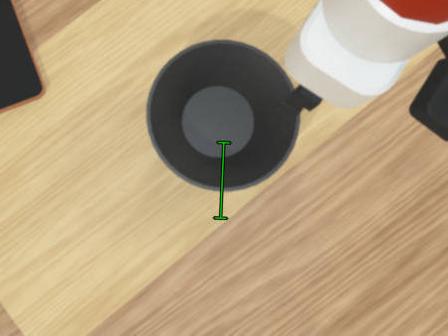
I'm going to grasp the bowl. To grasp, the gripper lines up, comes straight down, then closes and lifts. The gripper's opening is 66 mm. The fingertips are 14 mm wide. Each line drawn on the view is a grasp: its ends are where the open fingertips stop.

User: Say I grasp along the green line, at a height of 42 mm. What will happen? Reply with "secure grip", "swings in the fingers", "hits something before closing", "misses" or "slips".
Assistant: swings in the fingers
